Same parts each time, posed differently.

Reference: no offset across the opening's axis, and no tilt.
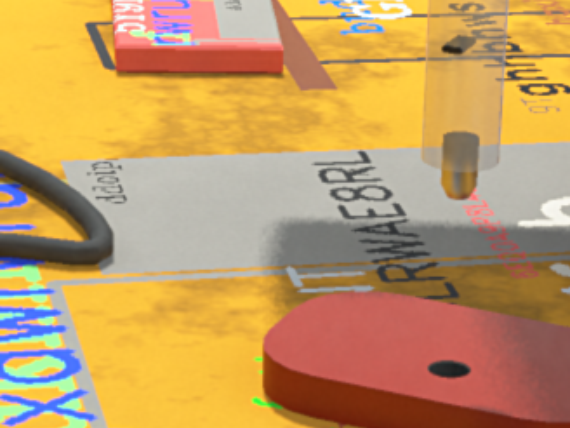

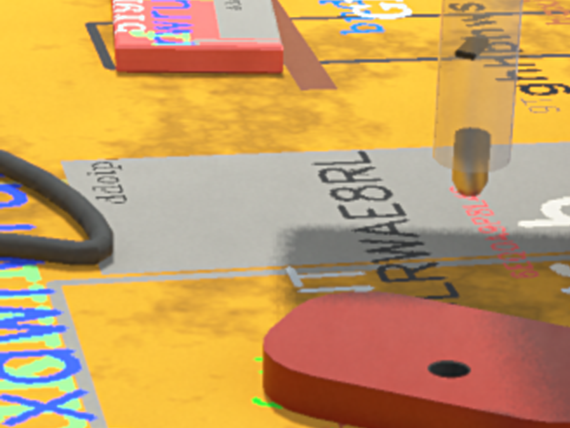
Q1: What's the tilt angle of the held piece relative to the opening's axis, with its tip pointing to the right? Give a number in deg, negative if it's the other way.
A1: -1
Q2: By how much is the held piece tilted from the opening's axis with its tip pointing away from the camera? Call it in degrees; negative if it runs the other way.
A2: 6
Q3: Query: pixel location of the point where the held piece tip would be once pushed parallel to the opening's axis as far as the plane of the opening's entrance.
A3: [459, 369]
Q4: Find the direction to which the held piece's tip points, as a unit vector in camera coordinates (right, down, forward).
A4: [-0.08, 0.87, 0.49]

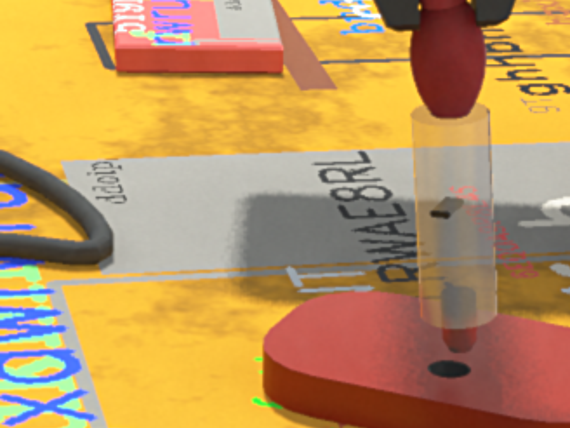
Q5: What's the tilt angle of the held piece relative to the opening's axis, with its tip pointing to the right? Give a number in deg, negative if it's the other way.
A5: 5
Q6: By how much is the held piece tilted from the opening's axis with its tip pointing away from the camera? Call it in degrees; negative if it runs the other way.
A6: 1
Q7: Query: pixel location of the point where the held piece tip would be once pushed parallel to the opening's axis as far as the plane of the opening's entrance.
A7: [459, 368]
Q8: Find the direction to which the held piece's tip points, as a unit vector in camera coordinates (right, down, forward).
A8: [0.02, 0.91, 0.42]

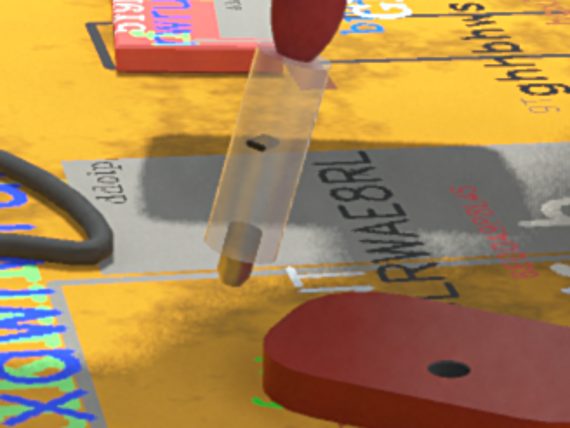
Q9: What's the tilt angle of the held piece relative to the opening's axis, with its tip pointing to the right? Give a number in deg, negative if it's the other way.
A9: -14
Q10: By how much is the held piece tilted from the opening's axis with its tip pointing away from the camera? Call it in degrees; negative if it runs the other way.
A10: -3
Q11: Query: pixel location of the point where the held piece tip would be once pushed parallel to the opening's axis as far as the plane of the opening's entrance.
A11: [230, 321]
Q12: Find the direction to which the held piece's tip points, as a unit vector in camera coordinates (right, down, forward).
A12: [-0.29, 0.90, 0.33]

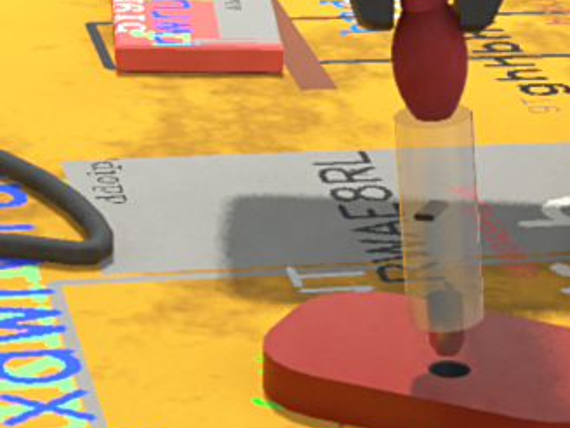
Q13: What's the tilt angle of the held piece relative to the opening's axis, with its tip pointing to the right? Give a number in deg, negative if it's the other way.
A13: 6
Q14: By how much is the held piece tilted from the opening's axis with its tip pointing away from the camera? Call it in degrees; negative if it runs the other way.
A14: 1
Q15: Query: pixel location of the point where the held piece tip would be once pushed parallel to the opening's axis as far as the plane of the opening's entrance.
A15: [446, 373]
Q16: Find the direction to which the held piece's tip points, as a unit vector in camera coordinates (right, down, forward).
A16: [0.04, 0.91, 0.42]

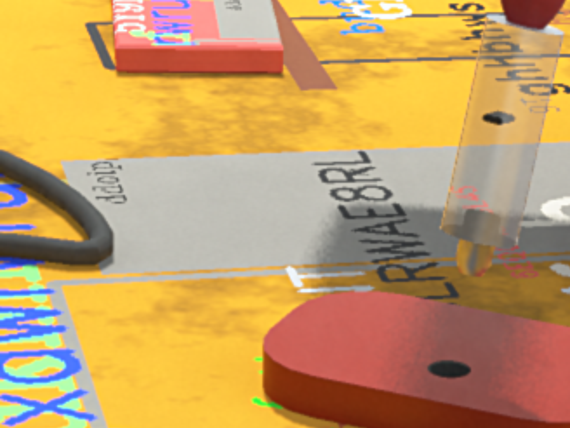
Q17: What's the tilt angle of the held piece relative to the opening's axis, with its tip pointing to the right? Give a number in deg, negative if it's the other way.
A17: -9
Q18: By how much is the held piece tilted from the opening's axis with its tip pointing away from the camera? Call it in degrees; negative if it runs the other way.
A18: -10
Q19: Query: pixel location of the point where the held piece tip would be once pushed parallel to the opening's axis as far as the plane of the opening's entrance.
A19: [464, 380]
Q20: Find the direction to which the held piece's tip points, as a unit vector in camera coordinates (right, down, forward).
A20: [-0.22, 0.95, 0.24]

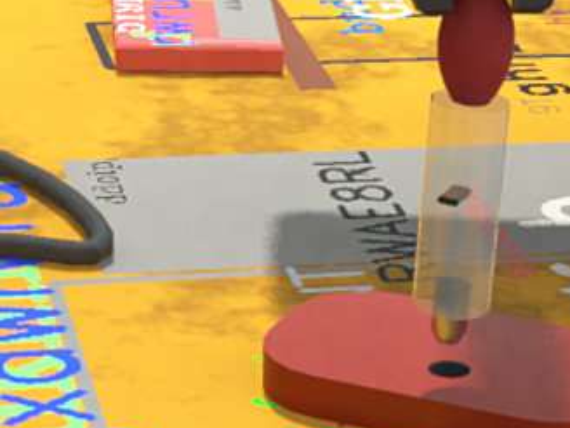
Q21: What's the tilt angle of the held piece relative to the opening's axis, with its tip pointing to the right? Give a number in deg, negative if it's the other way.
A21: -2
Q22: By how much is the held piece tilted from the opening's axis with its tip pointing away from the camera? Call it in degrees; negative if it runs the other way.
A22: 0
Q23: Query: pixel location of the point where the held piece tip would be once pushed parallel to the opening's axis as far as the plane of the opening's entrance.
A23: [445, 382]
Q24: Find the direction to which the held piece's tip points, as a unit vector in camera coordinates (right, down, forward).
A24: [-0.10, 0.91, 0.40]

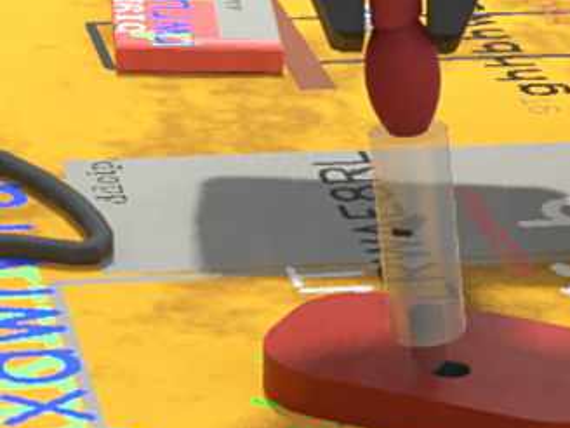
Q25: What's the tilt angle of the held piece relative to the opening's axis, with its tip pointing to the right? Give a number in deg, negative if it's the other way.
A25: 8
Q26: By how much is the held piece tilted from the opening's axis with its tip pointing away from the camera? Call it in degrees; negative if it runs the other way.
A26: 1
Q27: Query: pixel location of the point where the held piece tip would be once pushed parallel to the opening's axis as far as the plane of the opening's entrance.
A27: [430, 371]
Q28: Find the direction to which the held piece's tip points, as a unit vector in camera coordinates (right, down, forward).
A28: [0.07, 0.91, 0.42]
